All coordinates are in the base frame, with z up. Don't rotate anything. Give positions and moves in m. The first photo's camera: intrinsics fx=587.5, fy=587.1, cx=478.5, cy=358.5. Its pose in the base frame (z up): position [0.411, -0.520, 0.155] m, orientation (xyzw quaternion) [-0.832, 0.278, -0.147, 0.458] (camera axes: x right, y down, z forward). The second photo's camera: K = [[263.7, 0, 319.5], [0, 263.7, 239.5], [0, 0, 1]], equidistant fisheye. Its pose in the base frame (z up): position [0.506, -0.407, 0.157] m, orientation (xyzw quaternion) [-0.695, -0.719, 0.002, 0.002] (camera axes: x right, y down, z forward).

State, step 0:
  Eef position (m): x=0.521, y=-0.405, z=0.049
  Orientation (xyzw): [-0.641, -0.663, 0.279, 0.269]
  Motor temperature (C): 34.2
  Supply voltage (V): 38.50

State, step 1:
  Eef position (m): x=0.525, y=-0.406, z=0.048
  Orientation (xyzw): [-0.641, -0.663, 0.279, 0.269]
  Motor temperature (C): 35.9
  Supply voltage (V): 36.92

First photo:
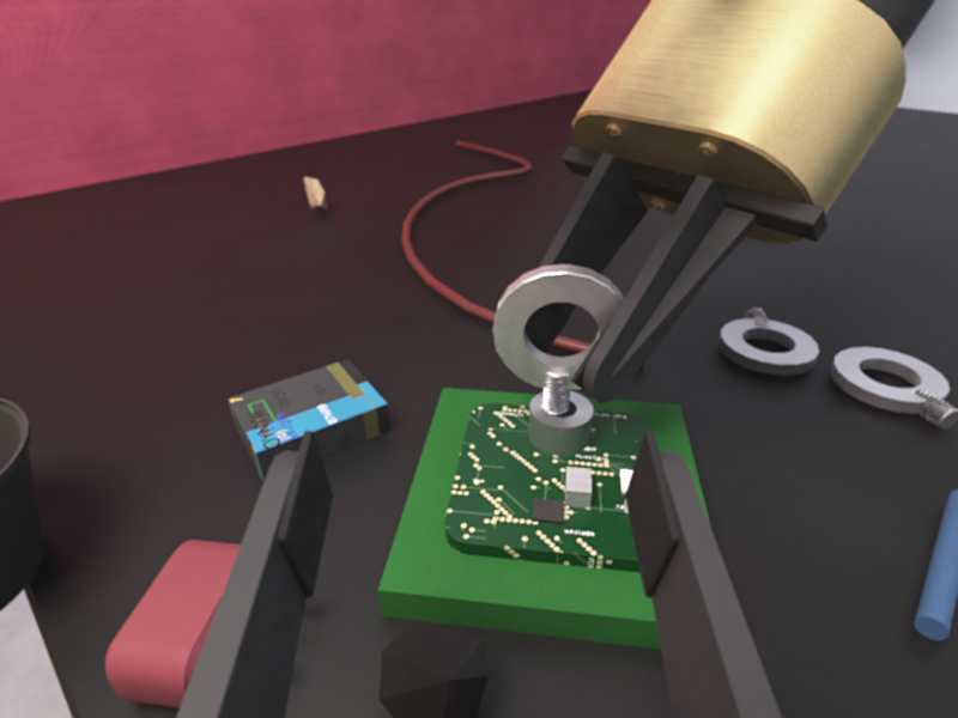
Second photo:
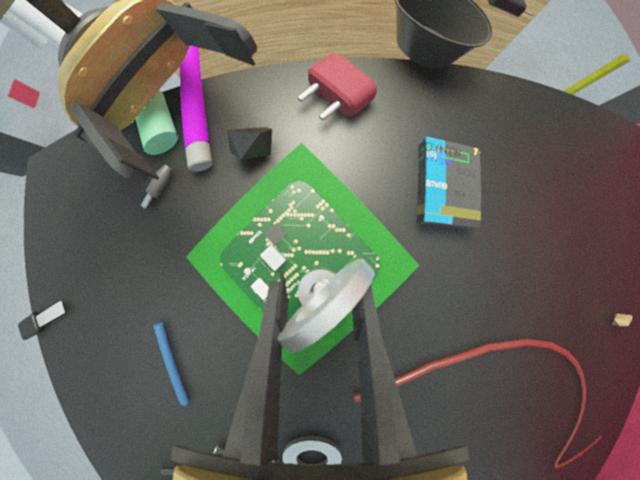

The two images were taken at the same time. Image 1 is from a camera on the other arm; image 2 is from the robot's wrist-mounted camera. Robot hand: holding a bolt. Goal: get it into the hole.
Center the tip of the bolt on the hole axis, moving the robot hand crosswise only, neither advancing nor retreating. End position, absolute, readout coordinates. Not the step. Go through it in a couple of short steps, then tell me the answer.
Now at x=0.525, y=-0.406, z=0.048
Move by x=0.002, y=-0.002, z=0.000
x: 0.525 + 0.002 = 0.527
y: -0.406 - 0.002 = -0.408
z: 0.048 + 0.000 = 0.048
Answer: x=0.527, y=-0.408, z=0.048
